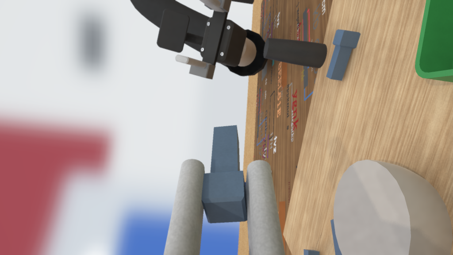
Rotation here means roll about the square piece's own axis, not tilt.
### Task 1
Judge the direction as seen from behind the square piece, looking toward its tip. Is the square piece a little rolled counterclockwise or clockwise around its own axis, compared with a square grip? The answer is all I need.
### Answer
Counterclockwise
